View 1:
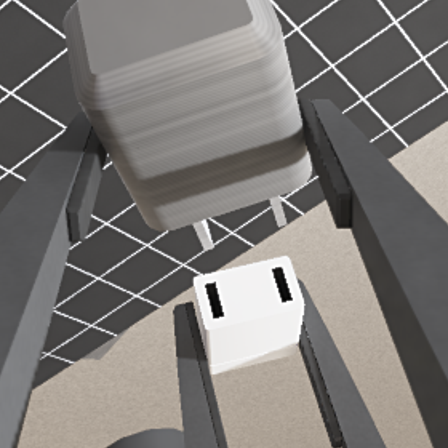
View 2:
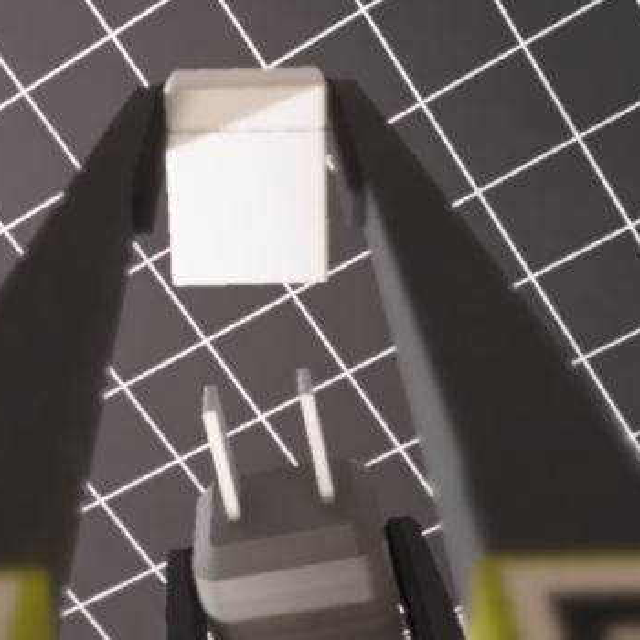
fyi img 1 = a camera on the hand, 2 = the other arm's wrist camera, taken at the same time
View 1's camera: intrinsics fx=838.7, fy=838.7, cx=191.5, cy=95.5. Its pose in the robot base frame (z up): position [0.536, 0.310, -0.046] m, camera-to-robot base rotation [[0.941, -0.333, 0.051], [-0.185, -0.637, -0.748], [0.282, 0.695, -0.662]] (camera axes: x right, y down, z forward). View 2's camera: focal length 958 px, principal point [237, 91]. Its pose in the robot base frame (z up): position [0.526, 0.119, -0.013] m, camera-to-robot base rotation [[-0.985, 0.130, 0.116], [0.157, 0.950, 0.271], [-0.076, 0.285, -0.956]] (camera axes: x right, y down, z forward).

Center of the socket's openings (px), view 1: [248, 292]
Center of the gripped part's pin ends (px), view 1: [241, 222]
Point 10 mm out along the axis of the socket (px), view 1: [249, 268]
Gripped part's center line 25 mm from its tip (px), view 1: [209, 138]
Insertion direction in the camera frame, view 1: [0.04, 0.60, 0.80]
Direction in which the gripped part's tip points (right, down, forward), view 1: [0.23, 0.60, 0.77]
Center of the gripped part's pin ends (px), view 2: [256, 388]
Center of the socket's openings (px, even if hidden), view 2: [250, 266]
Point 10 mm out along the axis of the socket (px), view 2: [253, 342]
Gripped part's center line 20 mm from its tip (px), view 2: [285, 516]
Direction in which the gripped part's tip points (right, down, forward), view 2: [-0.21, -0.95, -0.24]
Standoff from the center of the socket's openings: 18.5 mm
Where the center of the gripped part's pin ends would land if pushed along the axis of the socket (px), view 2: [252, 254]
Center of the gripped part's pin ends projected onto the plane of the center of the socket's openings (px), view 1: [241, 271]

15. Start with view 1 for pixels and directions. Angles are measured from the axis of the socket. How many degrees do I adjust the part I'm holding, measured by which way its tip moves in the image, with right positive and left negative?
-11°

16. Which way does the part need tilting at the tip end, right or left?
Left

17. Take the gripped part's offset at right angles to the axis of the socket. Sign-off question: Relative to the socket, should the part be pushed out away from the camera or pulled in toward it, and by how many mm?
In toward the camera, 4.1 mm

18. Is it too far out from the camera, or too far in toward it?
Too far out from the camera, 4.1 mm.

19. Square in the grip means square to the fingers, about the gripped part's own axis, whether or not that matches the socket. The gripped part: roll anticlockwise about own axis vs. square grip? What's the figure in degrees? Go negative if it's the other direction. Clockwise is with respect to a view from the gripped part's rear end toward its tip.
11

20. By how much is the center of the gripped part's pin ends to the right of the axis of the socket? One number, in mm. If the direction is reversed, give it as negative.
-1.4

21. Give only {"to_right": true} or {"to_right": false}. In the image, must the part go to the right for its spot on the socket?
{"to_right": true}

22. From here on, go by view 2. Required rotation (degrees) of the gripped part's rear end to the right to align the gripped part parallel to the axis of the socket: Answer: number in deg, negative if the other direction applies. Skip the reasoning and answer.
-10

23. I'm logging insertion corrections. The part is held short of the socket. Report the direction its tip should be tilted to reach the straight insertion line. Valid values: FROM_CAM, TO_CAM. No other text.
FROM_CAM

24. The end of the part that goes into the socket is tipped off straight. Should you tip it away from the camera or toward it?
away
